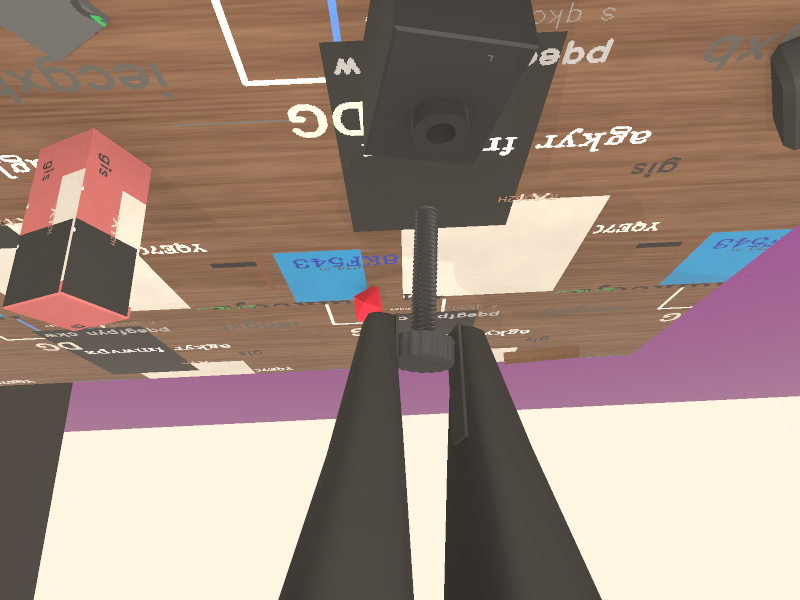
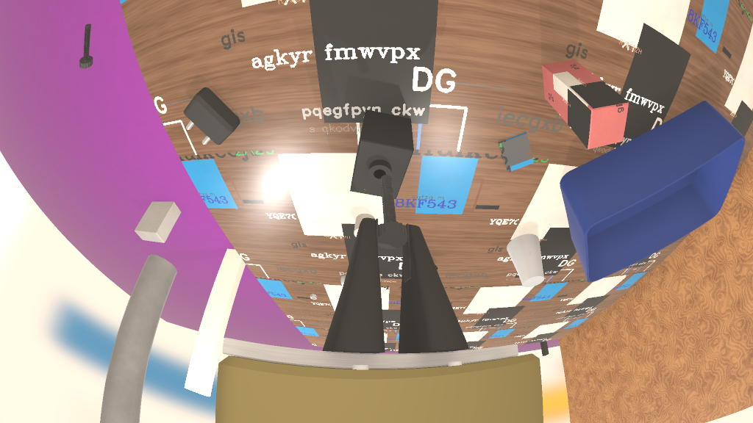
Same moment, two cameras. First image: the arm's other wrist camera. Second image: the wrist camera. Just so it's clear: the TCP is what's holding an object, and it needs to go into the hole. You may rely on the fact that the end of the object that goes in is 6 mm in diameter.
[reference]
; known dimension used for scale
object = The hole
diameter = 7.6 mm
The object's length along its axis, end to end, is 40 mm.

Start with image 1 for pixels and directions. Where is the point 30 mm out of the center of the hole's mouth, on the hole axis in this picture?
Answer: (450, 241)
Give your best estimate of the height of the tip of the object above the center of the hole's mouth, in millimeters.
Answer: 15.5
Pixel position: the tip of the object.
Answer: (426, 211)
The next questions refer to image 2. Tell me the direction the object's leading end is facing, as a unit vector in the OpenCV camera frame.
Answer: [-0.04, -0.77, 0.64]
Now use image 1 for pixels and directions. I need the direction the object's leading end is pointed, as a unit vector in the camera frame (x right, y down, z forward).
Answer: [0.04, -0.91, 0.40]
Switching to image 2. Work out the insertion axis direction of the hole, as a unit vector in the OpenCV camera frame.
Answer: [0.05, -0.75, 0.66]
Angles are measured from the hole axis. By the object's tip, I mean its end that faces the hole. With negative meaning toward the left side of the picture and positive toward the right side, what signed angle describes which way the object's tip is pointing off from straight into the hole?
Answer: -5°
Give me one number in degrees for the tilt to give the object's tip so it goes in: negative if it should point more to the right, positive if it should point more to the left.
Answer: -5°
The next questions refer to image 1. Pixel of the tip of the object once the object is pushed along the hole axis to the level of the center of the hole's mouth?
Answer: (423, 160)
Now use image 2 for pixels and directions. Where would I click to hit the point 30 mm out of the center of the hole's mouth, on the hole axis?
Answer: (377, 211)
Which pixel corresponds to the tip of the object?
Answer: (386, 178)
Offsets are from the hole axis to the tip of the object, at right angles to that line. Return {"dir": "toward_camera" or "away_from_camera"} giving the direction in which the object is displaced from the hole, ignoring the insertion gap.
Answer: {"dir": "toward_camera"}
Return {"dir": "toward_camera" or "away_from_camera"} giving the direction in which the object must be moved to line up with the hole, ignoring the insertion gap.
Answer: {"dir": "away_from_camera"}
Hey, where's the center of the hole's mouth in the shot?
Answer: (379, 174)
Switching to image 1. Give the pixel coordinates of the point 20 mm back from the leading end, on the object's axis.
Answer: (424, 282)
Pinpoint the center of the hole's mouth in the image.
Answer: (441, 133)
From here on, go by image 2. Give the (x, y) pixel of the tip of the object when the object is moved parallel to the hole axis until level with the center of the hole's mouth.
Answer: (386, 160)
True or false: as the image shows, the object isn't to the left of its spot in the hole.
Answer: True
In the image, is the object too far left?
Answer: No
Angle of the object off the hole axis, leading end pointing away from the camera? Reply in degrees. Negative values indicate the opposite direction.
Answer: -1
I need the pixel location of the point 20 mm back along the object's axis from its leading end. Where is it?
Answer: (388, 206)
